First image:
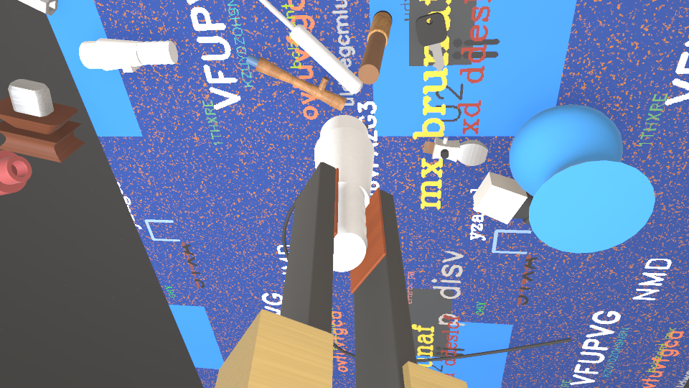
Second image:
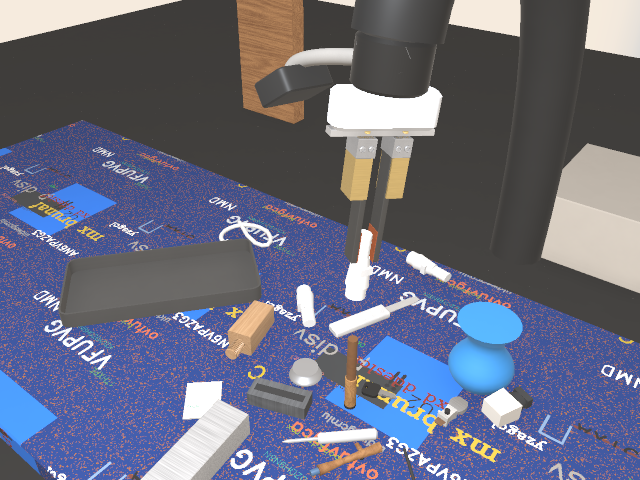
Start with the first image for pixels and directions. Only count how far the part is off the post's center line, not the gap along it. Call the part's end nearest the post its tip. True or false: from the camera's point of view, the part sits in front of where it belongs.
False

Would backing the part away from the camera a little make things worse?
Yes

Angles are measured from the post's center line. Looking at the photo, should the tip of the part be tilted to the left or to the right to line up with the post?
To the right.

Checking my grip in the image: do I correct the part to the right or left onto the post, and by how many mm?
Right, 3.0 mm

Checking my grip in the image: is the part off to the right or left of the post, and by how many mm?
Left, 3.0 mm
